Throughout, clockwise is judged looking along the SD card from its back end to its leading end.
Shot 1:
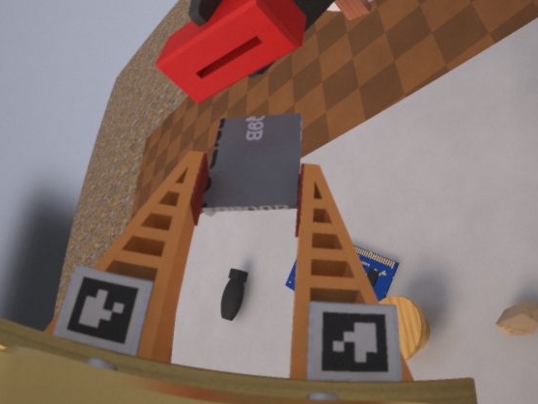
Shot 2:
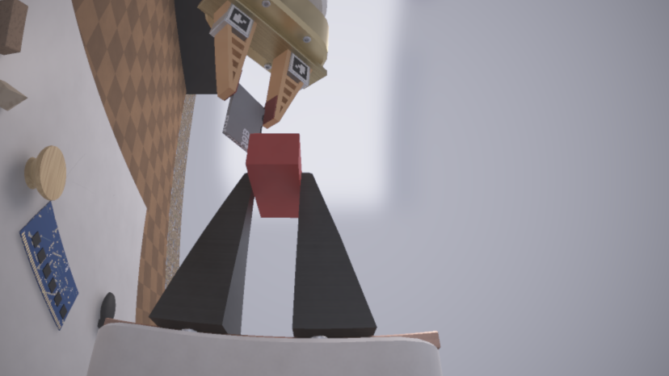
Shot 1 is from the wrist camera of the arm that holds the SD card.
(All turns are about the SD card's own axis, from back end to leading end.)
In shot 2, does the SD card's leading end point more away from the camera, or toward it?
Toward
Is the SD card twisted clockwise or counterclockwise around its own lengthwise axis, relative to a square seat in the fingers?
Counterclockwise
